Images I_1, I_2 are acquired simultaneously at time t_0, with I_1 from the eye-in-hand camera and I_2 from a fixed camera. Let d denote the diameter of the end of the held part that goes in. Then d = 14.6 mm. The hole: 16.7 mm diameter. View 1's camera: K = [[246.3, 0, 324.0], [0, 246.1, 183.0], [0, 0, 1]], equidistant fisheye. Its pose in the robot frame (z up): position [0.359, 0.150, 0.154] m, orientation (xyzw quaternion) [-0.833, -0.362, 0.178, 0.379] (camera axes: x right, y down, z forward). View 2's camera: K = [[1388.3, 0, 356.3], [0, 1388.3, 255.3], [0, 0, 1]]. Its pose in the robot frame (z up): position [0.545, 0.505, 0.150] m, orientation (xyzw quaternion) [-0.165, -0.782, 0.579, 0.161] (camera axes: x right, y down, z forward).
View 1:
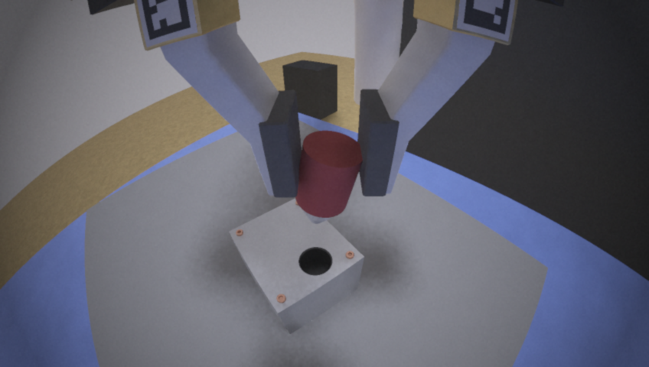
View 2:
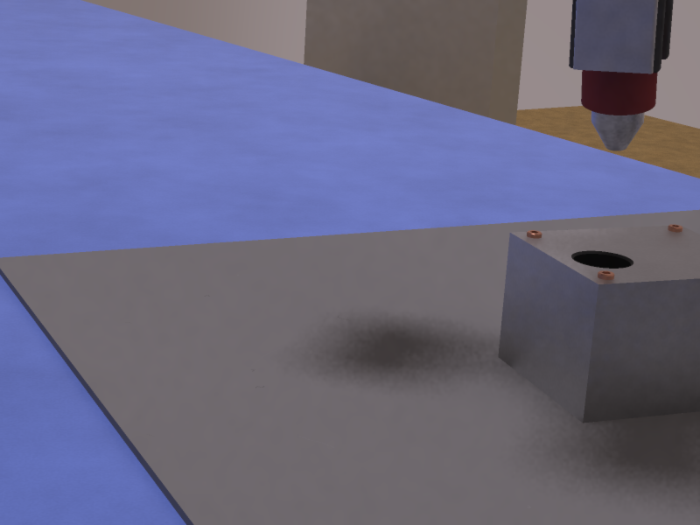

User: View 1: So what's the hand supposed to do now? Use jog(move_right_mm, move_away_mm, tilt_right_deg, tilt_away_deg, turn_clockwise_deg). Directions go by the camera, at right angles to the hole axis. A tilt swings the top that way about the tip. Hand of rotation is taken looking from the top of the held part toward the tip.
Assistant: jog(-1.9, -0.3, -11, 4, 0)
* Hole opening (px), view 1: (315, 260)
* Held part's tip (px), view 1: (316, 218)
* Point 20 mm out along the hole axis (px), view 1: (313, 238)
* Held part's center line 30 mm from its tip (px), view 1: (329, 164)
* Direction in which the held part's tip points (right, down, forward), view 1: [-0.18, 0.72, 0.67]
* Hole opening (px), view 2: (602, 259)
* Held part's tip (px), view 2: (616, 147)
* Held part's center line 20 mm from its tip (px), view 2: (619, 80)
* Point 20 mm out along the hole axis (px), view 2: (609, 192)
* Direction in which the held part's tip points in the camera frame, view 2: [0.04, 0.89, 0.45]
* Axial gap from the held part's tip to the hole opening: 33.8 mm
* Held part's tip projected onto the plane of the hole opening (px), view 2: (603, 261)
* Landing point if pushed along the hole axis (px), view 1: (319, 260)
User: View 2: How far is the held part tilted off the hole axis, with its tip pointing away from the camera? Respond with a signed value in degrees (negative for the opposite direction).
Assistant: 12
